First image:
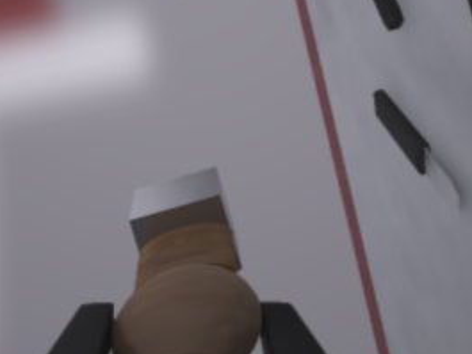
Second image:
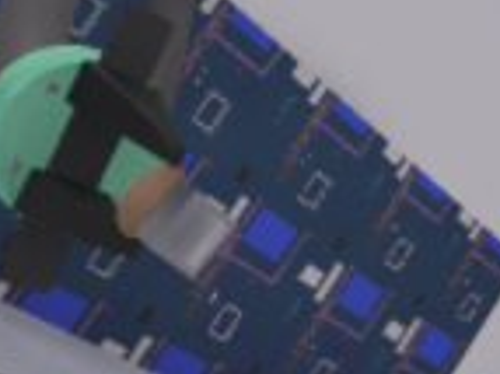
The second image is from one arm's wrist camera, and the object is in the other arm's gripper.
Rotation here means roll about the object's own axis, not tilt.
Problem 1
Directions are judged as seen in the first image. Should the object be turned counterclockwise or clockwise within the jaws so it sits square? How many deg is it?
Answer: 16 degrees clockwise
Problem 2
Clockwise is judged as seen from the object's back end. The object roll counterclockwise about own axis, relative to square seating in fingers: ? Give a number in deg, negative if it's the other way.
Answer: 16
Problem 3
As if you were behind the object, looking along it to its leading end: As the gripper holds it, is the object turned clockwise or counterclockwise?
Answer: Counterclockwise
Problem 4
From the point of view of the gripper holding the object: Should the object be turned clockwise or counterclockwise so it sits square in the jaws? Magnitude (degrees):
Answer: 16 degrees clockwise
